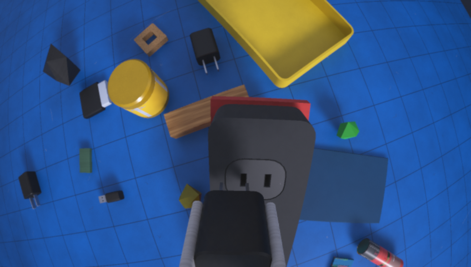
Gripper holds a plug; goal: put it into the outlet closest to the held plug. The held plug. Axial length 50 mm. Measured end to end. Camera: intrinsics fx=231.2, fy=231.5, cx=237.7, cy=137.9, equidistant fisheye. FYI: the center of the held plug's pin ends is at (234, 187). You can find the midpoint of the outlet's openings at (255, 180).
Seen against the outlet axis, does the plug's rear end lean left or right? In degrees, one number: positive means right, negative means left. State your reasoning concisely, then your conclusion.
Tip at (234, 187)
30 mm back along its center line: (233, 231)
If it were straight, that would be at (230, 229)
The difference has a component of 3.0 px right
At about 2.5 px/mm, that's 3.0 / 2.5 = 1.2 mm
Its rear end leans asin(1.2 / 30) = 2° that way, so its tip points left
=> 2
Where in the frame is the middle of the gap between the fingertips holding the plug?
(233, 215)
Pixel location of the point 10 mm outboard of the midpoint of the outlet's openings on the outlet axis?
(255, 191)
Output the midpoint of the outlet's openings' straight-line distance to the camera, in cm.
12.2 cm
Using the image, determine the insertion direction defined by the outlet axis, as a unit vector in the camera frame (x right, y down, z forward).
[0.04, -0.39, 0.92]
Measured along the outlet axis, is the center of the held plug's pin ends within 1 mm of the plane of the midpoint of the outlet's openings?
no
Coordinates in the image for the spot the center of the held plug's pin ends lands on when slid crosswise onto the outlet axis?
(255, 186)
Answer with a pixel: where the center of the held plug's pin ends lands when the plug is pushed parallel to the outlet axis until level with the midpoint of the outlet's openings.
(234, 180)
